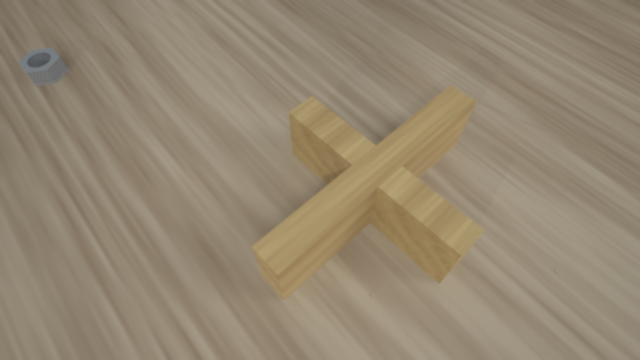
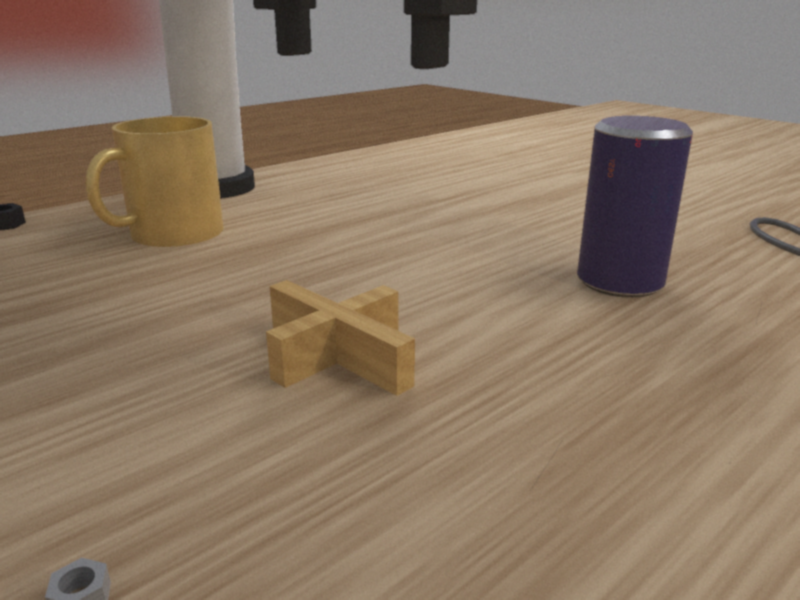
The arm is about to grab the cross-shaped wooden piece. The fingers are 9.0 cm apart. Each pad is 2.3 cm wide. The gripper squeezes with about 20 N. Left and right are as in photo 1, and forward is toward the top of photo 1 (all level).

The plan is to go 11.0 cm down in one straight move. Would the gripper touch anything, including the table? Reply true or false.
false
